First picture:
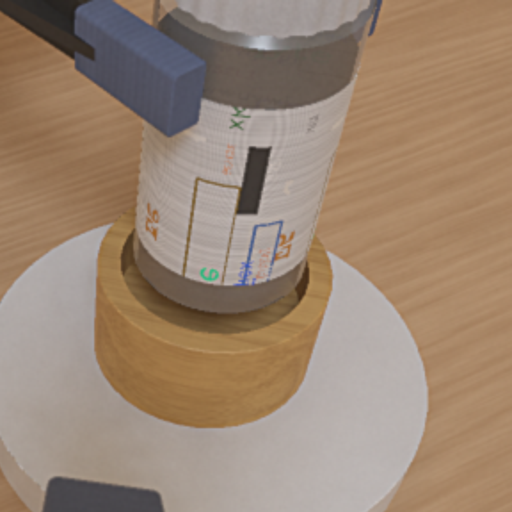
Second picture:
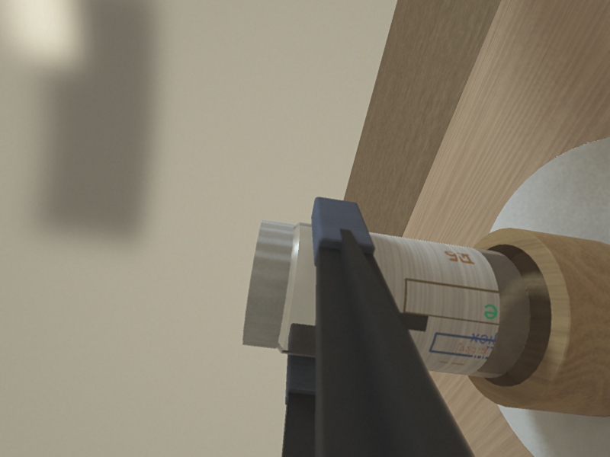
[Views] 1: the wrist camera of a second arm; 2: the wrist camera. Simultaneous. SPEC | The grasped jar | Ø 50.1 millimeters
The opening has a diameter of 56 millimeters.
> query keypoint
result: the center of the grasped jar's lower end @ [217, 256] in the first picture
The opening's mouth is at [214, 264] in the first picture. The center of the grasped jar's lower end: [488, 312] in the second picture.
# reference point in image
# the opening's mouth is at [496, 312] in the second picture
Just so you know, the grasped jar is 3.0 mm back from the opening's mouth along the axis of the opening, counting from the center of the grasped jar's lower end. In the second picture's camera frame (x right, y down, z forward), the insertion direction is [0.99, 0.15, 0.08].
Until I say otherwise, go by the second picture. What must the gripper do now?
It's lined up and straight, so slide it straight in.
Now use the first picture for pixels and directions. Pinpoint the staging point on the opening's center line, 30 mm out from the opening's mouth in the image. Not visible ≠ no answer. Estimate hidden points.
[228, 183]
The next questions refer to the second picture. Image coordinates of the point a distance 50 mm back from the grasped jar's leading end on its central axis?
[369, 296]
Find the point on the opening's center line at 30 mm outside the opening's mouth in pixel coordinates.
[426, 302]
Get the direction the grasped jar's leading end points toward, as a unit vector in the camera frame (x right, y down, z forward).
[0.99, 0.15, 0.08]
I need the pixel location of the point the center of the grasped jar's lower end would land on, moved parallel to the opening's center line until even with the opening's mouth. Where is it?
[495, 313]
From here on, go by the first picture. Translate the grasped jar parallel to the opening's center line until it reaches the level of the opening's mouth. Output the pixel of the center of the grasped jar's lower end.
[216, 263]
